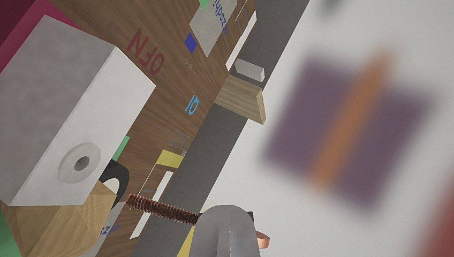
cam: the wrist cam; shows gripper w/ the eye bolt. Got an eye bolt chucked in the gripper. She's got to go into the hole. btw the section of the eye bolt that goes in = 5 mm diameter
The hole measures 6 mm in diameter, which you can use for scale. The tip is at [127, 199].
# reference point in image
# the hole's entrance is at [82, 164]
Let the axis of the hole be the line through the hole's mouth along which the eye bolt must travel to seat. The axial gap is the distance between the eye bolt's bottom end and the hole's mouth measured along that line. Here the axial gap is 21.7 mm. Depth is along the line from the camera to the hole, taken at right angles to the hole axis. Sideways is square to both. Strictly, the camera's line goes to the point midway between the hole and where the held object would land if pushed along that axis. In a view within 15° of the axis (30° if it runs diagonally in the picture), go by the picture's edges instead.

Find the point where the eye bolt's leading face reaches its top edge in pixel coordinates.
[130, 192]
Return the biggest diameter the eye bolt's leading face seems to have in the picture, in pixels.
15 px
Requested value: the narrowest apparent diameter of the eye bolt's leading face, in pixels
4 px
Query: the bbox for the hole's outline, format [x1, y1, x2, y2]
[74, 156, 89, 171]
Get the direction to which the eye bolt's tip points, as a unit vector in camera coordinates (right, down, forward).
[-0.96, -0.28, 0.03]
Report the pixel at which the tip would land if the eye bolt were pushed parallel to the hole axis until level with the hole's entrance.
[84, 171]
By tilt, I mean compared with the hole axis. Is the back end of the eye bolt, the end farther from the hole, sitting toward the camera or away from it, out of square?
Away from it
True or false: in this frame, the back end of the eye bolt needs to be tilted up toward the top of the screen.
False
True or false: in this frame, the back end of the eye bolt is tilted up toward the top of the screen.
True
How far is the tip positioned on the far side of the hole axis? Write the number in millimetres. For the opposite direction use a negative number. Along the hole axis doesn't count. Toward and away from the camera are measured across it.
3.8
